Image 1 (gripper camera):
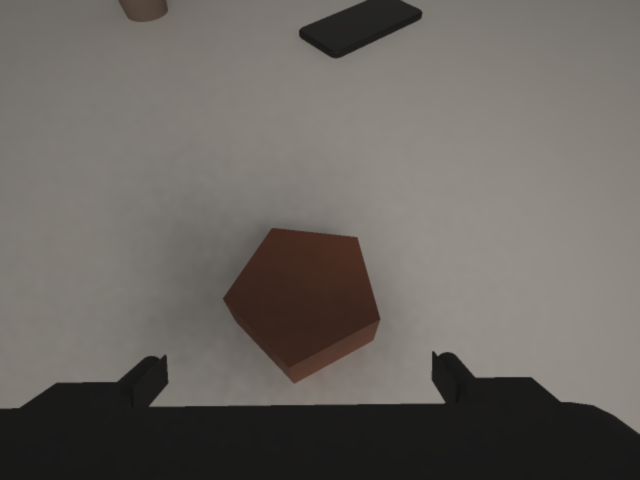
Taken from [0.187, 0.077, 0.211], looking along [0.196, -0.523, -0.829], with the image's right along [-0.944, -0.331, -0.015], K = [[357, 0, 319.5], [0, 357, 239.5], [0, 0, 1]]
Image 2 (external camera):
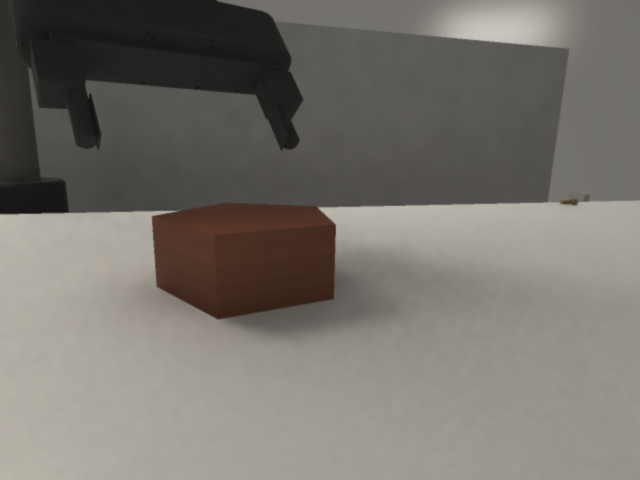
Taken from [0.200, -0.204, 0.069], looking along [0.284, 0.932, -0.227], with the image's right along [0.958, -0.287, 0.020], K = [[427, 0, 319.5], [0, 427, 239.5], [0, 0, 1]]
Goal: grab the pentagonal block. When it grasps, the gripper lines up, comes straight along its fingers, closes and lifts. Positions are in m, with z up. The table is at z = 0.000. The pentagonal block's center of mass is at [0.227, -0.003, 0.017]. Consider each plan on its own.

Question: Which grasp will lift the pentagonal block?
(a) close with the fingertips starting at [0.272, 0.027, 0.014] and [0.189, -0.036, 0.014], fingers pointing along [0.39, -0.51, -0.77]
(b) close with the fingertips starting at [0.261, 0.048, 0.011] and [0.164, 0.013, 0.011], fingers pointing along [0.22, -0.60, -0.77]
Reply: (a)

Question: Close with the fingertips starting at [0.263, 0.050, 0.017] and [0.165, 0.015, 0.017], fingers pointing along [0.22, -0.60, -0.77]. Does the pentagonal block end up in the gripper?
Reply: No

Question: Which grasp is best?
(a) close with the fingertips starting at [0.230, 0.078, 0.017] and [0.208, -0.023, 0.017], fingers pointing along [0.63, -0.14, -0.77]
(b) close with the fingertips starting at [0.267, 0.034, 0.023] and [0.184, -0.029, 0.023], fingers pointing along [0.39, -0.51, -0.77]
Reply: (b)

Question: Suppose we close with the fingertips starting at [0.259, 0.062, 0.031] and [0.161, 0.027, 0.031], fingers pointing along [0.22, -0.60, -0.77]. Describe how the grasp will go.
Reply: The fingers miss it, and close on air.

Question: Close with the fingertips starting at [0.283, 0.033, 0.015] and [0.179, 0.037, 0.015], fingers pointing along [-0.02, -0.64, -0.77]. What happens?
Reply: It slips out as the fingers close.

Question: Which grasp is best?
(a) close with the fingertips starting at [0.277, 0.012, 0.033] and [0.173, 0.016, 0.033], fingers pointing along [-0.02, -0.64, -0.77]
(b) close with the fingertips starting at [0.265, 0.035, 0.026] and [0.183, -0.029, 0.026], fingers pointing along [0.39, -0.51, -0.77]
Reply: (b)

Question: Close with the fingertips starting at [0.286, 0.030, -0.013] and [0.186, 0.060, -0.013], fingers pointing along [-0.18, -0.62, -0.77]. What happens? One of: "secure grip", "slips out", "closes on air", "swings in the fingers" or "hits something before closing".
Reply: hits something before closing

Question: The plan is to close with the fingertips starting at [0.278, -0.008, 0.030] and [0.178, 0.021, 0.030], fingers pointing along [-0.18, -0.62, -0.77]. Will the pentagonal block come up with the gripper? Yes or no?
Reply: Yes

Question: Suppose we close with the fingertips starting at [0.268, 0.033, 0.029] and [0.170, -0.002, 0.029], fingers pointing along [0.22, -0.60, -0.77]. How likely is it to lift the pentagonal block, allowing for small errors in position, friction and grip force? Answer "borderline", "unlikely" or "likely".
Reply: borderline

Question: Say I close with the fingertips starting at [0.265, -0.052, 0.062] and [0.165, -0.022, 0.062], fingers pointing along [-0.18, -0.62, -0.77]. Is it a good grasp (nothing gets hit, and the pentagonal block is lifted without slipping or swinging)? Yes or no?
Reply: No
